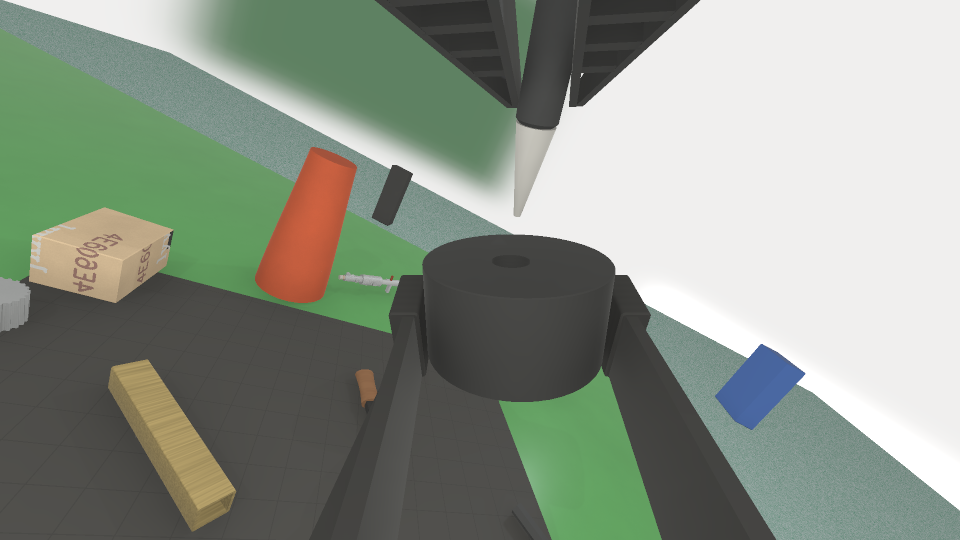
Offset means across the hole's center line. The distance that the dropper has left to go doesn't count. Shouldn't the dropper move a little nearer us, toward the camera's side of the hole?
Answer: Yes

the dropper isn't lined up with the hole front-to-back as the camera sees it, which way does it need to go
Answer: forward, toward the camera

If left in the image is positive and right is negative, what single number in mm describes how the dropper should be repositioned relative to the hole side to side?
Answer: +1.3 mm

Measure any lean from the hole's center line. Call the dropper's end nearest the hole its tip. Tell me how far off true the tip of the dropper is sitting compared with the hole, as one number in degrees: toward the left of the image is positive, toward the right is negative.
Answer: 9°

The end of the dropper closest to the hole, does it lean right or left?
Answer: It leans left.

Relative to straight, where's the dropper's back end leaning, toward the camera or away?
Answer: It's leaning toward the camera.

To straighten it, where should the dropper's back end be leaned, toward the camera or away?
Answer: It should be leaned away from the camera.
